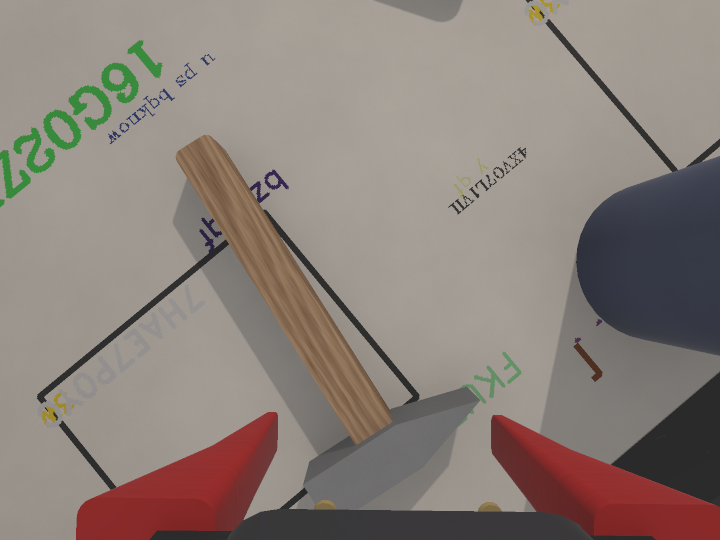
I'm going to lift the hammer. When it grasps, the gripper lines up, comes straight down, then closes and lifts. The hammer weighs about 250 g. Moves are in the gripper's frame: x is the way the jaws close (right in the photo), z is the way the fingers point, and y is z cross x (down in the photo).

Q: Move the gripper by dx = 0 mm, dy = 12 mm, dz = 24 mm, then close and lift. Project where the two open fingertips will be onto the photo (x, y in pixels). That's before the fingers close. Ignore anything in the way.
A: (289, 437) and (474, 439)

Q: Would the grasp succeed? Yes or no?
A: Yes
